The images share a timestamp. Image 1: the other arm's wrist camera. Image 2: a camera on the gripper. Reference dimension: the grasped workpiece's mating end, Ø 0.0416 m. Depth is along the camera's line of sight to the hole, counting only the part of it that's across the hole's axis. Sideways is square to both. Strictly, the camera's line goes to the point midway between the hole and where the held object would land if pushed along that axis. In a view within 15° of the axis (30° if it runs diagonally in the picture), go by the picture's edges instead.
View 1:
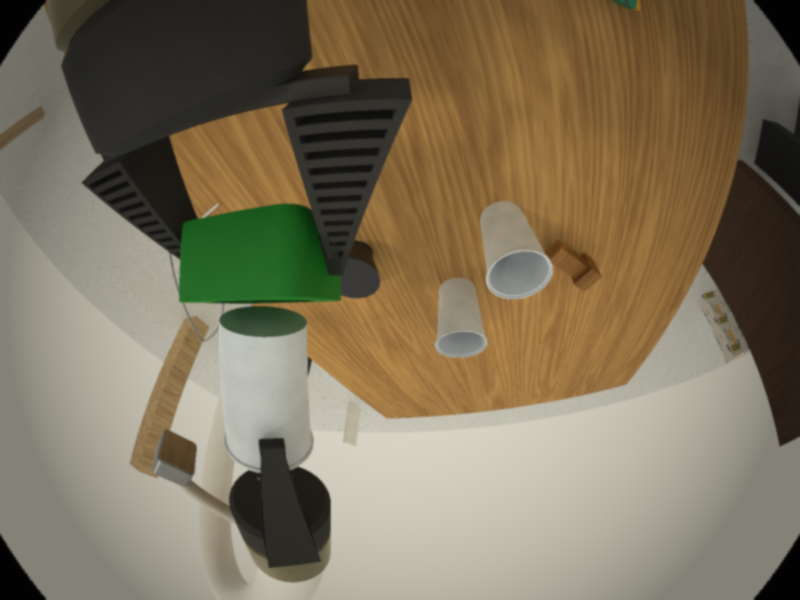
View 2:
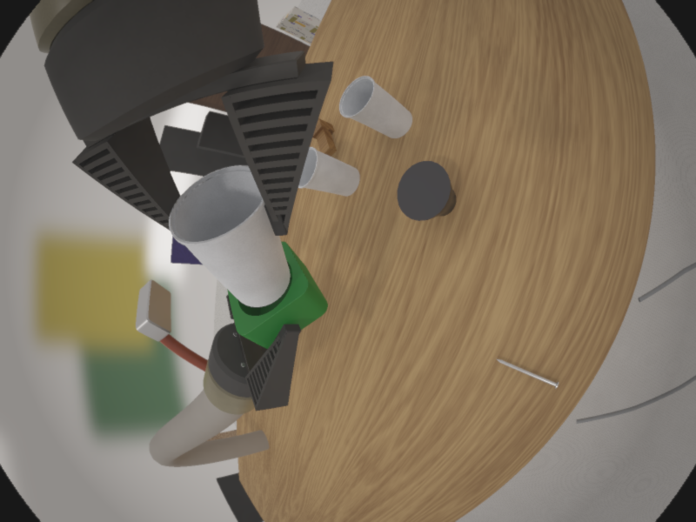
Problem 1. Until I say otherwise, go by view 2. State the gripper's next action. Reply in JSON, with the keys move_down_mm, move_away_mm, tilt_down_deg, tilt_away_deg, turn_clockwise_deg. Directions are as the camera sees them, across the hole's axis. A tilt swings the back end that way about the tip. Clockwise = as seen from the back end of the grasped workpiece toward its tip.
{"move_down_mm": 1.8, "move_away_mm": 2.7, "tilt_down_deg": 9, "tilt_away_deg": 16, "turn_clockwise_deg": 0}
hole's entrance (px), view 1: x=263, y=301
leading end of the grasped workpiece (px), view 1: x=263, y=319
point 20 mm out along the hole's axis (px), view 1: x=265, y=346
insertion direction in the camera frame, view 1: [-0.03, -1.00, 0.02]
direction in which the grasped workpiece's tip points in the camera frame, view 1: [0.16, -0.96, -0.23]
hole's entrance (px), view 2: x=263, y=285
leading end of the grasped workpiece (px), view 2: x=260, y=278
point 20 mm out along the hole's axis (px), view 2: x=246, y=269
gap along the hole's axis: 7.9 mm
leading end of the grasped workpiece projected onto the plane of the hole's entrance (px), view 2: x=267, y=284
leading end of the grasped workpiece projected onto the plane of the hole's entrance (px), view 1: x=262, y=302
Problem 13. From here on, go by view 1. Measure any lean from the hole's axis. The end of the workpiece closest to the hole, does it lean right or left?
It leans right.
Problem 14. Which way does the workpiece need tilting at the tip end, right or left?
Left
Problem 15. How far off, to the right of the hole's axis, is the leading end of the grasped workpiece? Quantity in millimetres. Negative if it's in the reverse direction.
-0.4
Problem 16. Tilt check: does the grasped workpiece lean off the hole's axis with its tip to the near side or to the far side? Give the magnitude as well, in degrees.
18.0° to the near side
